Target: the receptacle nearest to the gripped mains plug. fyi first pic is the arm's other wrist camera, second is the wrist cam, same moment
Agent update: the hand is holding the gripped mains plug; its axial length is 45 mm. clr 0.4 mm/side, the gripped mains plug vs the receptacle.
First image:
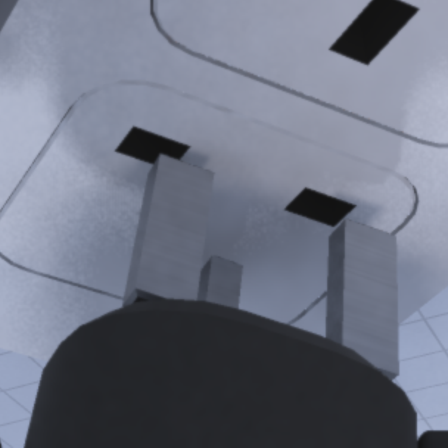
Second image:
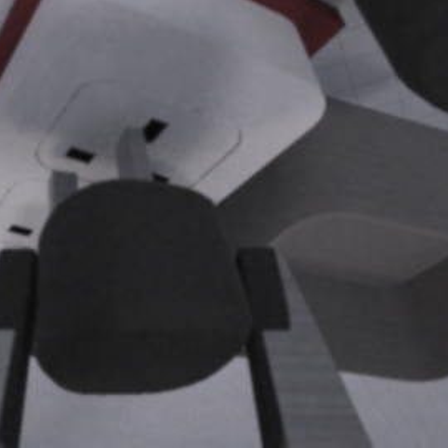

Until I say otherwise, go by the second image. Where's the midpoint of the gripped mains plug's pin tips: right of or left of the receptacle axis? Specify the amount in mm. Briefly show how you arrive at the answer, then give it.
Leading end at (117, 157), receptacle at (136, 148)
Gap along the axis ≈ 2.7 mm
Pushed straight in, it lands at (117, 147)
Its miss has a component of 19.2 px left
Scale that way ≈ 4.02 px/mm
Offset = 19.2 / 4.02 = 4.8 mm
So: left, 4.8 mm

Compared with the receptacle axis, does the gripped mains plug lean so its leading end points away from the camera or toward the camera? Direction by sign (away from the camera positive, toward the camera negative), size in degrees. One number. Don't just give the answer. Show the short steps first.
Leading end at (117, 157)
30 mm back along its center line: (135, 278)
If it were straight, that would be at (115, 282)
The difference has a component of 2.3 px toward the camera
At about 2.19 px/mm, that's 2.3 / 2.19 = 1.1 mm
Its rear end leans asin(1.1 / 30) = 2° that way, so its leading end points away from the camera
So: 2

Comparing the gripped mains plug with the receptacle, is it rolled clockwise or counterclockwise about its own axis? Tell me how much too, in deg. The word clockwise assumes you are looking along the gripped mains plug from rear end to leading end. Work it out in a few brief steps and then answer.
Across its leading end, its midline runs from (61, 149) to (168, 164)
Matched to the receptacle, that would run from (63, 144) to (165, 168)
So it's rolled about 7° counterclockwise
So: counterclockwise, 7°

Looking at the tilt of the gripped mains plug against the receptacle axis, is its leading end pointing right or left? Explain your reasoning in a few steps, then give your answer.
Leading end at (117, 157)
30 mm back along its center line: (135, 278)
If it were straight, that would be at (115, 282)
The difference has a component of 19.8 px right
At about 5.03 px/mm, that's 19.8 / 5.03 = 3.9 mm
Its rear end leans asin(3.9 / 30) = 7° that way, so its leading end points left
So: left
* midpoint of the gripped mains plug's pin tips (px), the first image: (239, 243)
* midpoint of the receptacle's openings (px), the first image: (198, 223)
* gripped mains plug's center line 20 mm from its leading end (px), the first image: (221, 407)
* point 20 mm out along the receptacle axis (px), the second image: (138, 223)
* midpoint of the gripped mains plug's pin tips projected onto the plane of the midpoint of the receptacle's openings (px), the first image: (238, 224)
